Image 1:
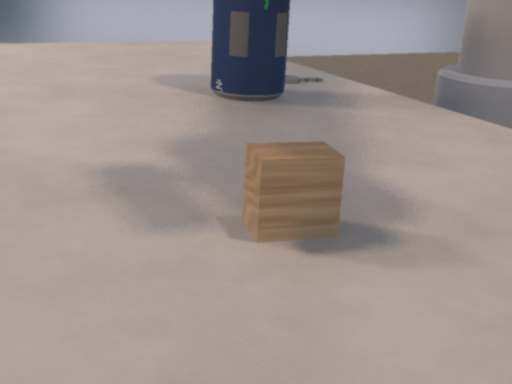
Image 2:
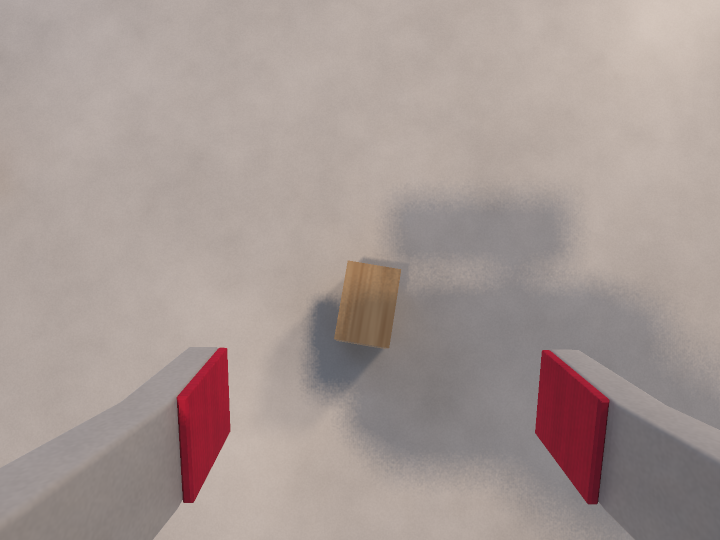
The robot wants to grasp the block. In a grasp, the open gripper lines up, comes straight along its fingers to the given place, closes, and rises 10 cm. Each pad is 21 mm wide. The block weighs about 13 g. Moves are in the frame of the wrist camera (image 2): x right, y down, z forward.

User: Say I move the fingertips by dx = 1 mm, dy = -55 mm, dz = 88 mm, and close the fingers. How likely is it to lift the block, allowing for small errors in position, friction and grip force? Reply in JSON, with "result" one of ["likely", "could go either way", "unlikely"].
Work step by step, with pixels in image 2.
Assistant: Open fingertips: (290, 208) and (462, 210)
Their height above the table: 20 mm
Way in: clear.
Between the pads: nothing. They close 9 mm to the side of it.
Answer: {"result": "unlikely"}
